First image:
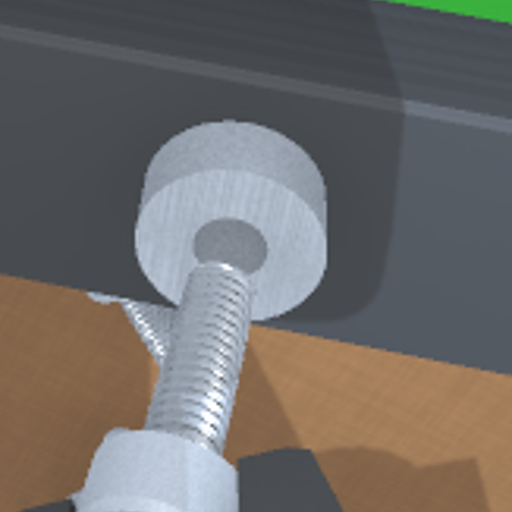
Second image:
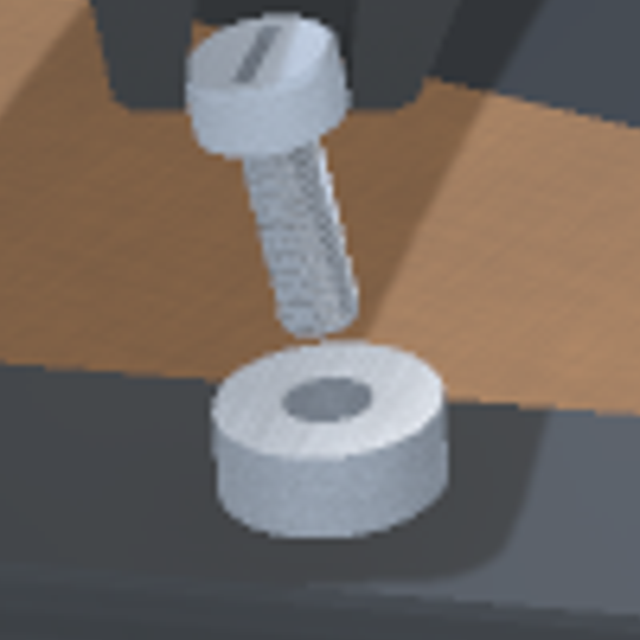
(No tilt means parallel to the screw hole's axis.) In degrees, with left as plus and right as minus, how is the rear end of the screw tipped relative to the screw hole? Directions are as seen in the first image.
+7°
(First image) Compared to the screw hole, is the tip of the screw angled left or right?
Right.
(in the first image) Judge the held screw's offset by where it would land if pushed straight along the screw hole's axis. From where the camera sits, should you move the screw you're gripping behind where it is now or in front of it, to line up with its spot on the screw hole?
Behind
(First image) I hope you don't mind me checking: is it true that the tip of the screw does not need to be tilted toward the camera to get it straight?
Yes
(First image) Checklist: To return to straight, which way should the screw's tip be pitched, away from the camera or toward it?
The tip should be pitched 5° away from the camera.
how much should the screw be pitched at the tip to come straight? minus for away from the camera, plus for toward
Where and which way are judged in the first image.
-5°
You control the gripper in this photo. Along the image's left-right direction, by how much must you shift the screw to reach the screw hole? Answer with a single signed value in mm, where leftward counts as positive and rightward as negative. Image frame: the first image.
-0.6 mm
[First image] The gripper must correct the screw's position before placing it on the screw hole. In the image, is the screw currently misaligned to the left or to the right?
To the left
